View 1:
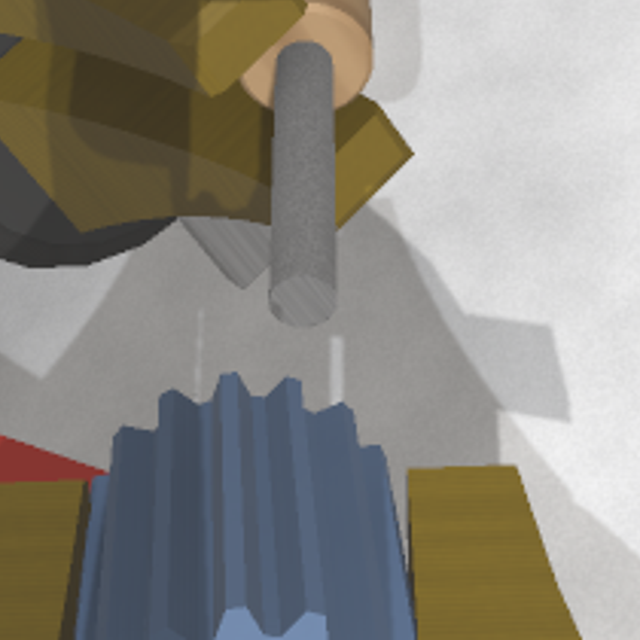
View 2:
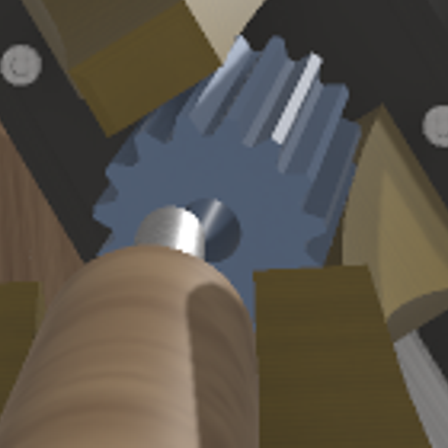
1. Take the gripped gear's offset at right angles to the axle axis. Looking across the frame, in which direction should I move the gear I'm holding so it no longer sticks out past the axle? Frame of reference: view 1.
To the right.
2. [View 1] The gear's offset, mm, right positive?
-3.9 mm
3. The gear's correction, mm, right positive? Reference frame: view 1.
3.9 mm
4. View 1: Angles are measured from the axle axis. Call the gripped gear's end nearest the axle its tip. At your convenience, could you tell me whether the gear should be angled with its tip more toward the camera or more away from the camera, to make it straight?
Toward
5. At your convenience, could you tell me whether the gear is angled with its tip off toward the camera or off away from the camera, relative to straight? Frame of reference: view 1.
Away
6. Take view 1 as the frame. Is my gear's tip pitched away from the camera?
Yes.
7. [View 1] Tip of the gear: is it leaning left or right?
Left.
